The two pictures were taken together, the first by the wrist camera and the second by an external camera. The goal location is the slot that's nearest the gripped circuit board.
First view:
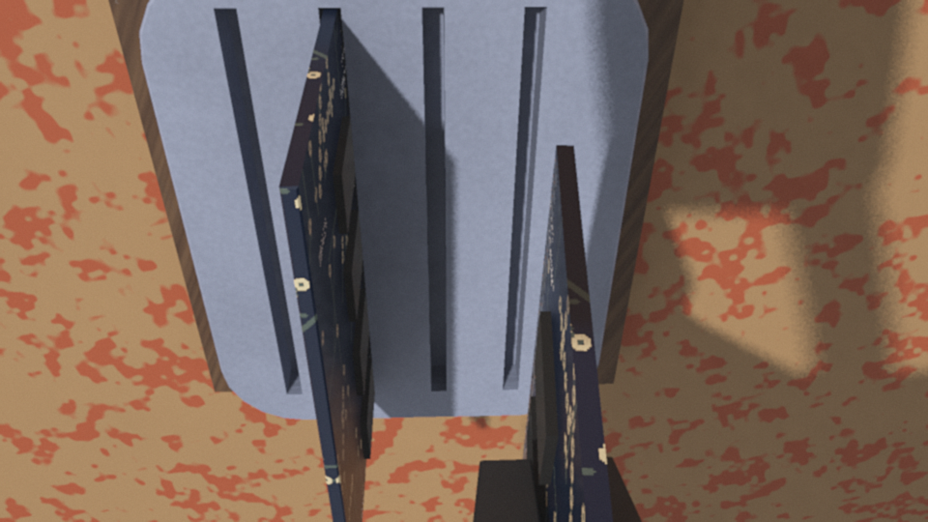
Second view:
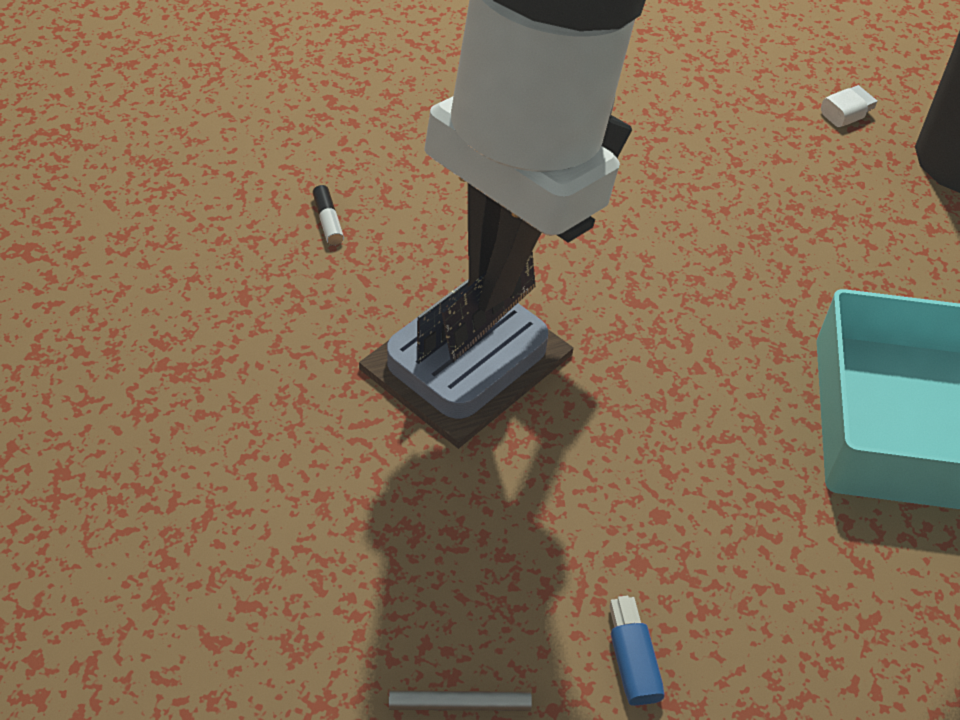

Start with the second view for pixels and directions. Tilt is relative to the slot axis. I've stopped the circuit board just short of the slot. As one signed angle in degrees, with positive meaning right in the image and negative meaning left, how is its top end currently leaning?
-8°
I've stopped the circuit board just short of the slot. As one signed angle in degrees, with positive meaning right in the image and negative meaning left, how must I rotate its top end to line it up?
8°
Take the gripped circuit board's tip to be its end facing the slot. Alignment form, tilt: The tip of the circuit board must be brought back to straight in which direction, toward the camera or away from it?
The tip must be brought back 4° toward the camera.
